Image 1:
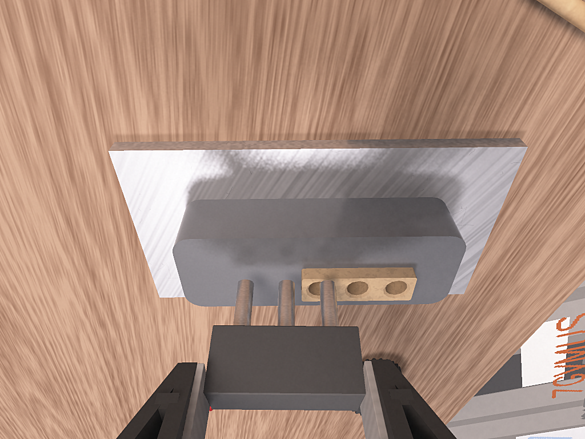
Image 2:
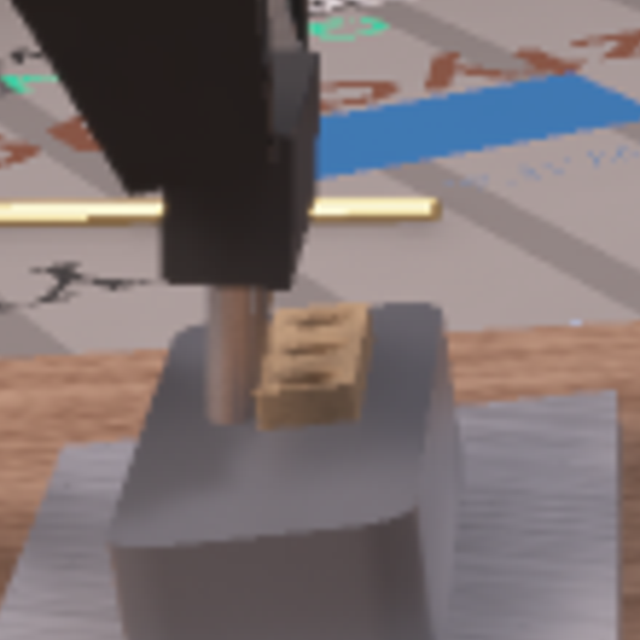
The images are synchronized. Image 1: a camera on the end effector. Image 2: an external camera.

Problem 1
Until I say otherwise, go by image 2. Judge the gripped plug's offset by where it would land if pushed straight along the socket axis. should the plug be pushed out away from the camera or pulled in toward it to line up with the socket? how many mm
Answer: pushed out away from the camera, 21.2 mm

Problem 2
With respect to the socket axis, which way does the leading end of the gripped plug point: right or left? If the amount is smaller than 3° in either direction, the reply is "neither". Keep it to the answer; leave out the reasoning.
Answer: Left

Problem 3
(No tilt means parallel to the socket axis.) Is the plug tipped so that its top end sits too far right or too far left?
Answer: right
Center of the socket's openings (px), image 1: (358,290)
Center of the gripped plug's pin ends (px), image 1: (286,283)
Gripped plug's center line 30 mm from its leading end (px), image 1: (284,390)
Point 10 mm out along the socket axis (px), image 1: (362,317)
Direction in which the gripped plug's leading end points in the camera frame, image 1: [0.01, -0.76, 0.65]
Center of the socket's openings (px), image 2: (313,345)
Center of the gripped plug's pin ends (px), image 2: (238,384)
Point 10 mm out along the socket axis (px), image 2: (300,259)
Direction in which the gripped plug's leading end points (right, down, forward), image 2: [-0.11, 0.93, 0.34]
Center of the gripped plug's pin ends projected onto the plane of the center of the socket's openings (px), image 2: (242,406)
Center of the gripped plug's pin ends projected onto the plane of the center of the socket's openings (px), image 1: (286,277)
